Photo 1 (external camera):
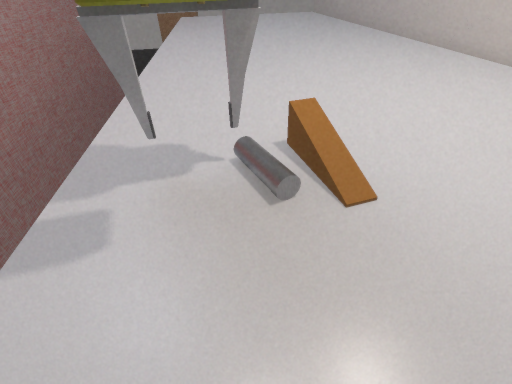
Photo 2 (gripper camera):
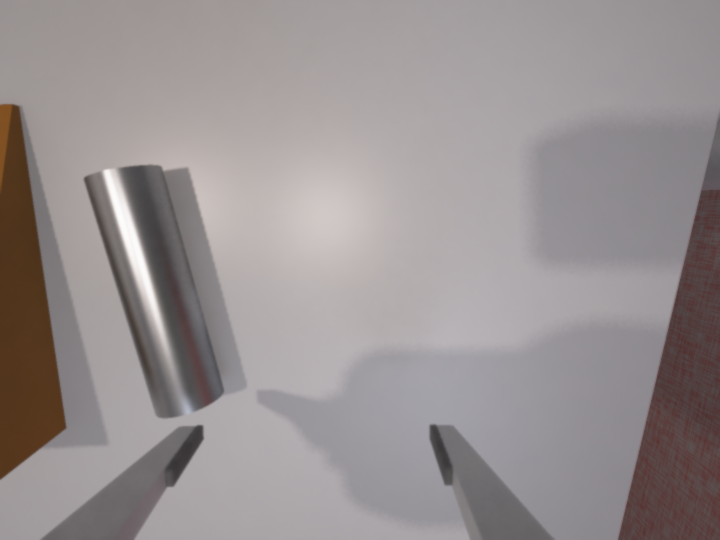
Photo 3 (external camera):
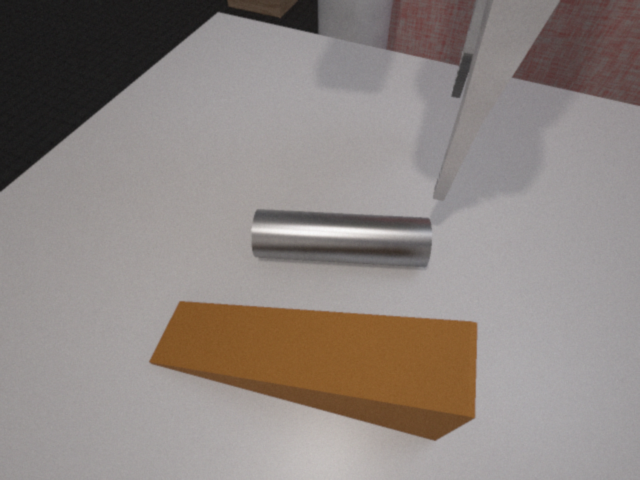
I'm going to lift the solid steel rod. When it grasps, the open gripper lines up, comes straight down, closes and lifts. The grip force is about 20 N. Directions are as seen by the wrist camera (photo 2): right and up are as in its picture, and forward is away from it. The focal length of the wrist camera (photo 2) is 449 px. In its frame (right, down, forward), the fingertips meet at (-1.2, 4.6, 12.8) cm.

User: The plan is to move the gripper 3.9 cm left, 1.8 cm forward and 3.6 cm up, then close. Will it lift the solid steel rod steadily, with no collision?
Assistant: Yes

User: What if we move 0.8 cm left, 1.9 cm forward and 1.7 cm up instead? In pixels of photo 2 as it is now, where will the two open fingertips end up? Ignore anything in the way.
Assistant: (199, 360) and (395, 359)
